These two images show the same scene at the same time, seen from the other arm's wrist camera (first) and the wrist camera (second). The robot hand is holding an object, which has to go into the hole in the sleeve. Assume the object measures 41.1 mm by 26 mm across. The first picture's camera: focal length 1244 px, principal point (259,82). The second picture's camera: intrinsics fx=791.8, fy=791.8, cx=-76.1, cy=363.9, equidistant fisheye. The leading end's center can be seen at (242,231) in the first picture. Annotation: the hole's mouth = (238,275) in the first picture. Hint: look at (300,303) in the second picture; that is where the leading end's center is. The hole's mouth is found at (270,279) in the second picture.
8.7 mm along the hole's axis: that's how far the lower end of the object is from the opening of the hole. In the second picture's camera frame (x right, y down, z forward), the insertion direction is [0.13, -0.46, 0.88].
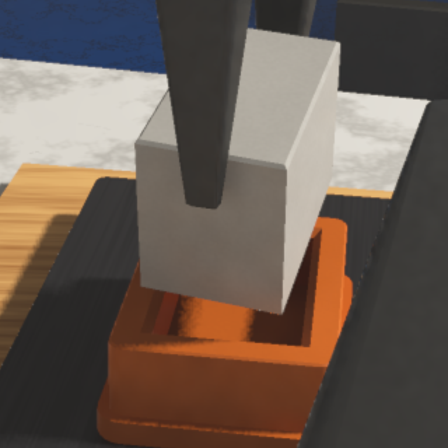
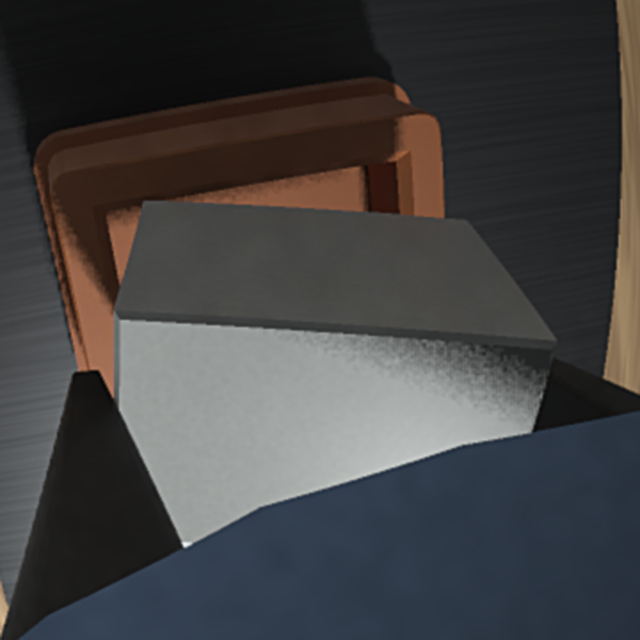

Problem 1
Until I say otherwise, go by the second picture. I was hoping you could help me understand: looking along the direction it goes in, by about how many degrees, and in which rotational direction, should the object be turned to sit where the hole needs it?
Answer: 9° counterclockwise
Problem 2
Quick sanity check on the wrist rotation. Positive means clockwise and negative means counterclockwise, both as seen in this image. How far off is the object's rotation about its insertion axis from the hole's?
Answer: 9°
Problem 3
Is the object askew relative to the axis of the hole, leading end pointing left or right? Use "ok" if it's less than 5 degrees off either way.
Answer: Right
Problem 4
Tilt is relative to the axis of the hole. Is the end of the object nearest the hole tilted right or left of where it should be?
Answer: right
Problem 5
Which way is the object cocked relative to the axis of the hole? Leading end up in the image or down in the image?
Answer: Up
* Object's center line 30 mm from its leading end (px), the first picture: (243,99)
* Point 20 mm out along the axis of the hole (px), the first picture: (242,181)
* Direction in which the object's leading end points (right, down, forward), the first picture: [-0.02, 0.84, 0.54]
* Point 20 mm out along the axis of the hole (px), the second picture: (313,344)
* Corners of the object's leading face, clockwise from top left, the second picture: (149,203), (460,222), (428,396), (147,377)
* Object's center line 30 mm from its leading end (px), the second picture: (324,437)
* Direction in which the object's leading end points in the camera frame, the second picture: [0.33, -0.49, 0.81]
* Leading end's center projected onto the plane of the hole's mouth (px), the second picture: (282,278)
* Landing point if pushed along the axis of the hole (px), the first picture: (240,271)
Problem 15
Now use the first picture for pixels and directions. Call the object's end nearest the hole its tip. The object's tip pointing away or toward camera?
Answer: away
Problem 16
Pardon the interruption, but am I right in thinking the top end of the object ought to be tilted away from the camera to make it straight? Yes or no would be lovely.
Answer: Yes
